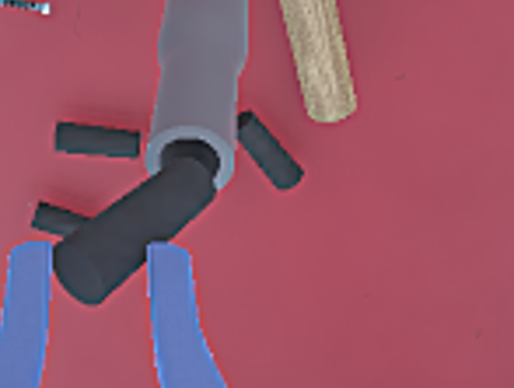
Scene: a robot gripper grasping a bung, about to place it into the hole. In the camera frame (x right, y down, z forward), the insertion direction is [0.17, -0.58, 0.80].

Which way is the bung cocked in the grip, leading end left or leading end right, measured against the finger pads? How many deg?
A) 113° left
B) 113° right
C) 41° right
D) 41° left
C
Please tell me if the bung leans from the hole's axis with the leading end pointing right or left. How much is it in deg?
Right, 32°
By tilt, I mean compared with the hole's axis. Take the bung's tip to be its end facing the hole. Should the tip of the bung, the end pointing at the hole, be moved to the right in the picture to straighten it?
No
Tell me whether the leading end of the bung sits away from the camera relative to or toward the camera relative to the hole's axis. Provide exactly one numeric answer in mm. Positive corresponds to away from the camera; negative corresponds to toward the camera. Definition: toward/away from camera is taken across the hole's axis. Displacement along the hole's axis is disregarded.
-0.6
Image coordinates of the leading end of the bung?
(192, 181)
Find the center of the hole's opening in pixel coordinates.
(189, 162)
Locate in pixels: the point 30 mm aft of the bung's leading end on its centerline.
(89, 264)
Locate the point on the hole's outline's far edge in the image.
(186, 186)
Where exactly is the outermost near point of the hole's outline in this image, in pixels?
(192, 137)
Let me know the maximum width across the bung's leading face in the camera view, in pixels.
56 px
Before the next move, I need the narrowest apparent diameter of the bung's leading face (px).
36 px
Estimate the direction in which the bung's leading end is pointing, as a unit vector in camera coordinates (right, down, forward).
[0.67, -0.44, 0.60]
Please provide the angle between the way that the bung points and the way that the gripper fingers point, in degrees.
42°
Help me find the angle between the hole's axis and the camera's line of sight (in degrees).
37°
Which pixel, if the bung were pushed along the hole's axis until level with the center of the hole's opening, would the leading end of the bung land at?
(195, 160)
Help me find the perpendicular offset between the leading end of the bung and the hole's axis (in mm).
1.2 mm
